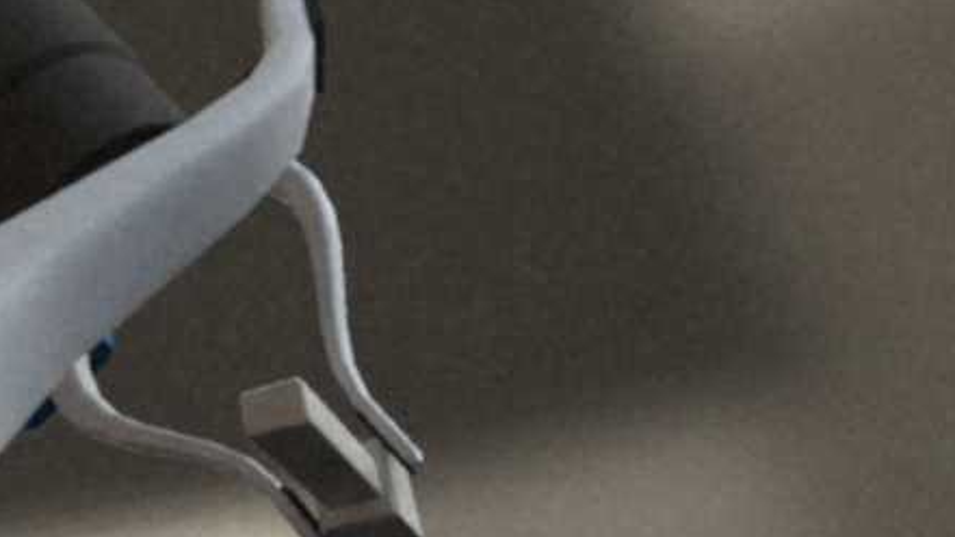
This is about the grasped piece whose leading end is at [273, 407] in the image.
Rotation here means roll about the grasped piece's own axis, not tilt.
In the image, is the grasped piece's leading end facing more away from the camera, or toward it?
Toward

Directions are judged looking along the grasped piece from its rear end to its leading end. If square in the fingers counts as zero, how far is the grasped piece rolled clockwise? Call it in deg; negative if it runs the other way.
-28

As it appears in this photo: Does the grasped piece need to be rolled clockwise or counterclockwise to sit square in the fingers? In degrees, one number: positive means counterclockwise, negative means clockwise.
+28

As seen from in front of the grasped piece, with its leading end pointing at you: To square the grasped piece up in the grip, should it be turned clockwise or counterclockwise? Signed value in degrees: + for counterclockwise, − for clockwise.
+28
